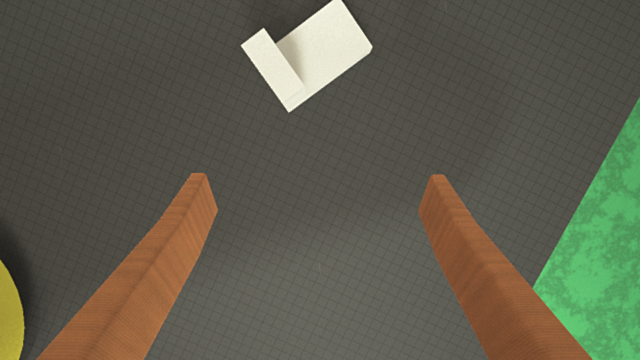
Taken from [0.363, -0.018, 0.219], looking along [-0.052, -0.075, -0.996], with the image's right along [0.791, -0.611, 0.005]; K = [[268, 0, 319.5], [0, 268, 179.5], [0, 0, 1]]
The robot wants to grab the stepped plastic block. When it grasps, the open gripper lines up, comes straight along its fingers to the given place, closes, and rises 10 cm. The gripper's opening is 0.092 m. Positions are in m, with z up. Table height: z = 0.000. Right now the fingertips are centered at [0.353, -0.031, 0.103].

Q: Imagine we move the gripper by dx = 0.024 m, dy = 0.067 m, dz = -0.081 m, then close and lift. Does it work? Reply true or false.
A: true
